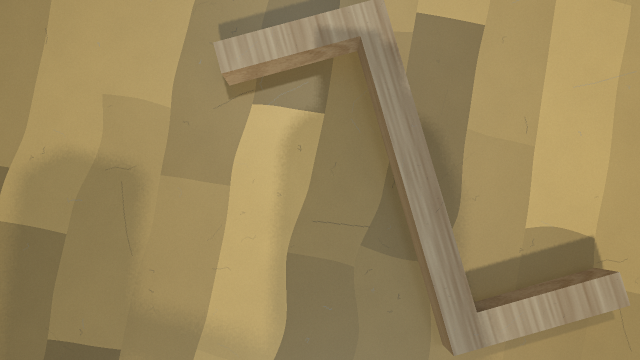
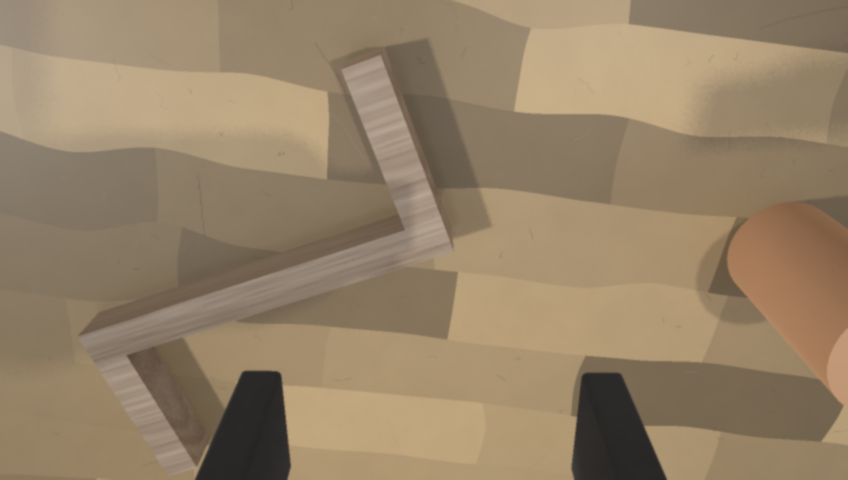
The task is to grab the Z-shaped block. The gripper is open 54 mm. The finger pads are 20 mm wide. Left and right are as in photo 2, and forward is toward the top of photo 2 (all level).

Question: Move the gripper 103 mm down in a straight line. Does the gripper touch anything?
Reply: No
